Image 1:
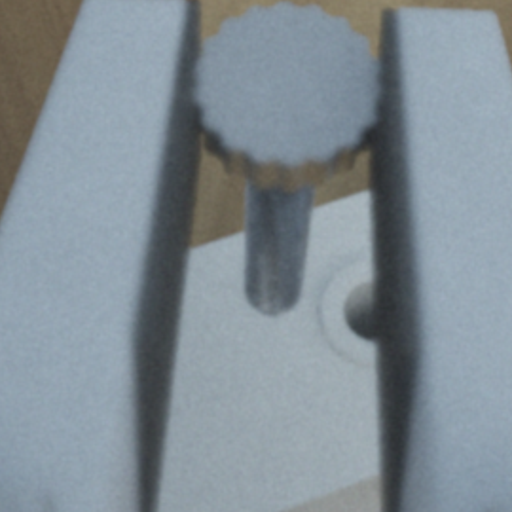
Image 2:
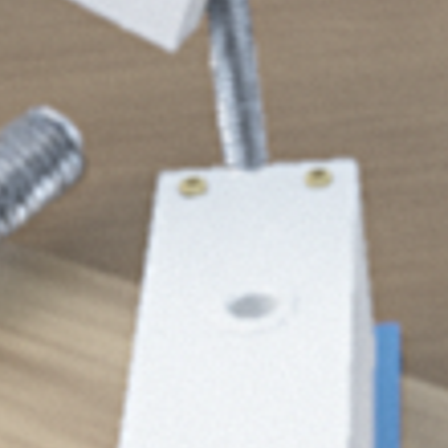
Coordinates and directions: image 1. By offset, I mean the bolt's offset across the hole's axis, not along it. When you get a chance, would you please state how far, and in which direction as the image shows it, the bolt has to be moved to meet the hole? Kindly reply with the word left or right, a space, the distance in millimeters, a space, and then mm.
right 10.9 mm
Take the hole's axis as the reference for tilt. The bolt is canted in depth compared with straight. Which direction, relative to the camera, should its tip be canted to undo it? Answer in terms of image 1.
Away from the camera
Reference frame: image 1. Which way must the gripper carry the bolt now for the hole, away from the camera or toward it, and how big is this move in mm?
Away from the camera, 5.2 mm.
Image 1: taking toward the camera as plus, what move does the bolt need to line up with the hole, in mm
-5.2 mm
